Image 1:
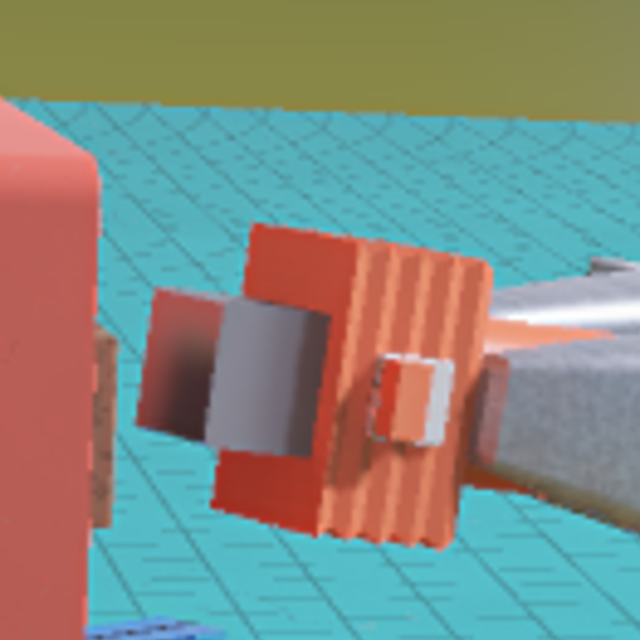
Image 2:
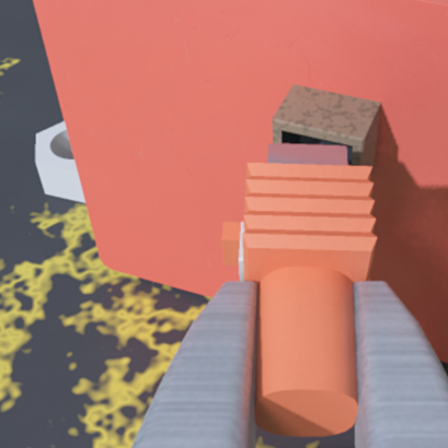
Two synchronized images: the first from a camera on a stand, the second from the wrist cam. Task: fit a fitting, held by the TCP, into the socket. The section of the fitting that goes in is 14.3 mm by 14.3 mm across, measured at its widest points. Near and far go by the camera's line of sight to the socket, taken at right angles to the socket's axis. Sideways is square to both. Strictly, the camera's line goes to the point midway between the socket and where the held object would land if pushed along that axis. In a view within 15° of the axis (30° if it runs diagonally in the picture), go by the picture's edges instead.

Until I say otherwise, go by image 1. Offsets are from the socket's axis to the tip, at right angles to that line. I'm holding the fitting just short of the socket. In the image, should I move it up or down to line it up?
down
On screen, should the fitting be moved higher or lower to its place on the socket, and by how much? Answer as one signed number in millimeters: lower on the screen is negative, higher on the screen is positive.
-5.4 mm
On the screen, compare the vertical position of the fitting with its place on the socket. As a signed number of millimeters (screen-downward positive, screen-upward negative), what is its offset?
-5.4 mm
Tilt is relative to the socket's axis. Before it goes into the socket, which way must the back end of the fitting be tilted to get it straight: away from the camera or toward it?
The back end must be tilted 20° toward the camera.
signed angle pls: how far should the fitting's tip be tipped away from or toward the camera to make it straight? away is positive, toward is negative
+20°
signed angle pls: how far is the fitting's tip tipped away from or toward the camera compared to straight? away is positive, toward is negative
-20°
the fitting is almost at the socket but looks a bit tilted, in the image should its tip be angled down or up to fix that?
its tip should be angled down.
